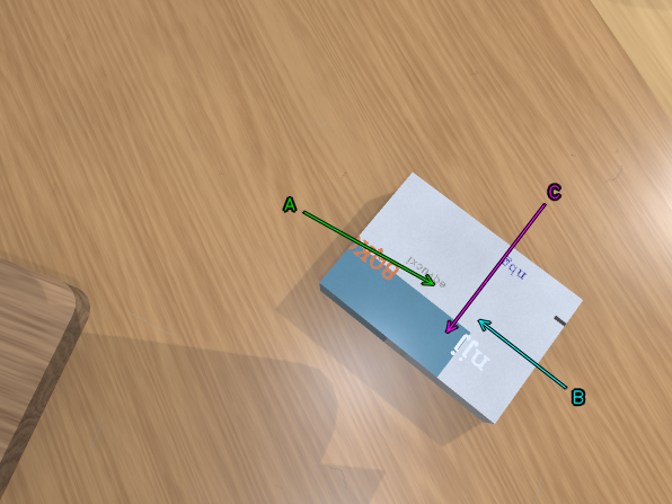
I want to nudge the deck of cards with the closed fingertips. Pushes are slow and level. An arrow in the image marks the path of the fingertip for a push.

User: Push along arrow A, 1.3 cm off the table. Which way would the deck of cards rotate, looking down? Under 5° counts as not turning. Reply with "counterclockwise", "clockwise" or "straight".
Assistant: straight
